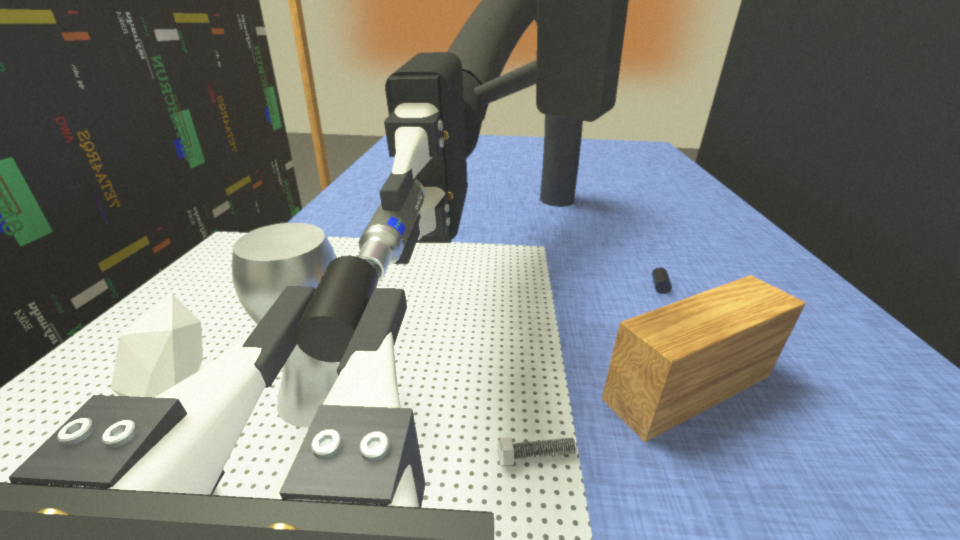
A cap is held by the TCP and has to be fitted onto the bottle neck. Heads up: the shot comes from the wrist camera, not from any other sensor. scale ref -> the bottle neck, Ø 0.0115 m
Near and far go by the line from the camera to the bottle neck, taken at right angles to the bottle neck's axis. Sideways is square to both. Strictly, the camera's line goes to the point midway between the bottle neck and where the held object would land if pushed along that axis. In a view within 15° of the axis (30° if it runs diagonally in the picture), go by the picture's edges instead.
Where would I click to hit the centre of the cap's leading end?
(352, 276)
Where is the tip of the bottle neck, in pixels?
(368, 270)
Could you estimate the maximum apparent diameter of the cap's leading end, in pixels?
54
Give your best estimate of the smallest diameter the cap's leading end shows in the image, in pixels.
41
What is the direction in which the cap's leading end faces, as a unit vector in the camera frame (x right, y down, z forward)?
[-0.02, -0.56, 0.83]
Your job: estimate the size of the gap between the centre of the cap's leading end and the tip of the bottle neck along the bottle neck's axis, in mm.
15.4
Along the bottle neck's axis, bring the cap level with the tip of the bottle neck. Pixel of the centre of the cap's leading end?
(366, 250)
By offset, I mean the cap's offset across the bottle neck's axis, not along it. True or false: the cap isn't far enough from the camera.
True
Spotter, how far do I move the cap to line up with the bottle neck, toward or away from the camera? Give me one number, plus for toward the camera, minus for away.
-7.1 mm
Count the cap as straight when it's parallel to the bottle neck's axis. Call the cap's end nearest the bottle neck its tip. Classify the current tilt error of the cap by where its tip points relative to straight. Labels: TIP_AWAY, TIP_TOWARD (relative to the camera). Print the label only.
TIP_AWAY
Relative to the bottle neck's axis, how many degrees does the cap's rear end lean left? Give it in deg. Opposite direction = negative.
-4
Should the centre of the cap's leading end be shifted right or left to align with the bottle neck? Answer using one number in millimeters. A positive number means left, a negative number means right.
-3.6
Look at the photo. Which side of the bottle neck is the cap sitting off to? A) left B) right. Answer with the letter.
A
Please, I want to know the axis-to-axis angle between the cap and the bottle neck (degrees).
5
